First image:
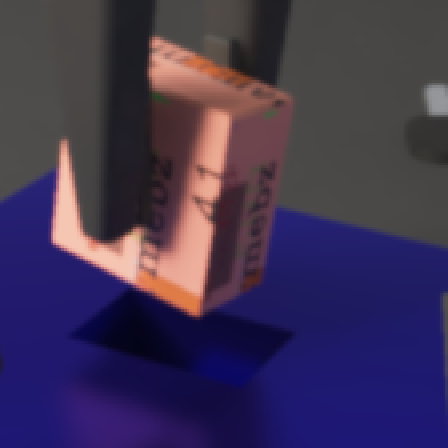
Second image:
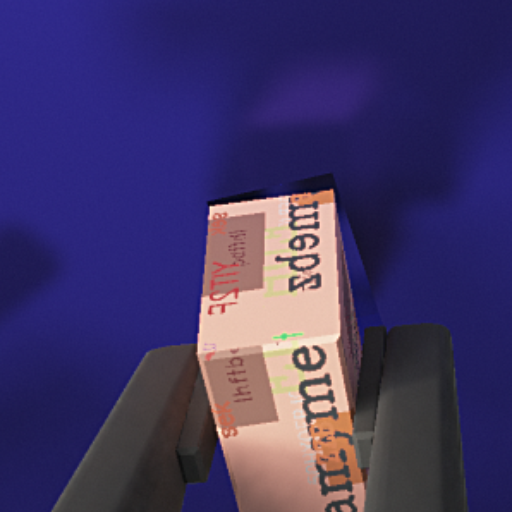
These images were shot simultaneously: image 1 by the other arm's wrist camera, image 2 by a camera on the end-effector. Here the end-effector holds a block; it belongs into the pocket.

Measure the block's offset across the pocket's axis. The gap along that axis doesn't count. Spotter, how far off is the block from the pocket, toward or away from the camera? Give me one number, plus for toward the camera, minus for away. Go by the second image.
+4 mm
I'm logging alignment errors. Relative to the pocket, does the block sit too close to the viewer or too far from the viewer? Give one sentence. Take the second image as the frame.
It sits too close to the viewer.
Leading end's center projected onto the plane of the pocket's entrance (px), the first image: (158, 323)
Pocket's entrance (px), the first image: (183, 334)
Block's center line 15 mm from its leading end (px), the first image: (172, 160)
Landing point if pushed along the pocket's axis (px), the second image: (299, 250)
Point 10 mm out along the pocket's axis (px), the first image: (182, 267)
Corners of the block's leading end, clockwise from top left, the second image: (215, 207), (329, 192), (359, 359), (255, 374)
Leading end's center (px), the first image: (157, 265)
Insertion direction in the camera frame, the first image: [-0.07, 0.88, 0.48]
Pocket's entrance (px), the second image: (303, 283)
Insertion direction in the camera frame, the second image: [-0.03, -0.49, 0.87]
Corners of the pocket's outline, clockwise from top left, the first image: (66, 336), (130, 287), (297, 332), (242, 387)
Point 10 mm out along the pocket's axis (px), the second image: (293, 326)
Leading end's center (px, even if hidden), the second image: (290, 286)
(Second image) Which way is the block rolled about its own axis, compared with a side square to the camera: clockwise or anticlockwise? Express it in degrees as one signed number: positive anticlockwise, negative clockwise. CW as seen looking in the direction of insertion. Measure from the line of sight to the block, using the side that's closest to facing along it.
9.6
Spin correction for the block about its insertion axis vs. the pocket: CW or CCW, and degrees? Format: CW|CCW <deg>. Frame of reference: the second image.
CCW 8.5
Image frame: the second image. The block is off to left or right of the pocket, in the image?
Left
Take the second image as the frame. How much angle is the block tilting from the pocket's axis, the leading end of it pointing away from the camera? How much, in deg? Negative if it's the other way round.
-4.0
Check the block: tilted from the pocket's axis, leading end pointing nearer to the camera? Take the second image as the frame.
Yes
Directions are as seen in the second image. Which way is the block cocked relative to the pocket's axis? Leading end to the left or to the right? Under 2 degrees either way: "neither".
Left
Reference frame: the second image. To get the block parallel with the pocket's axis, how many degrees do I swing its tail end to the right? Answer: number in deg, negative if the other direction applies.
-7.7
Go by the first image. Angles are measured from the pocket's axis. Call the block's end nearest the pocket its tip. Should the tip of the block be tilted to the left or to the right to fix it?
The tip should be tilted to the right.
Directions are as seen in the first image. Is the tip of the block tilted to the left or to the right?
The tip is tilted to the left.
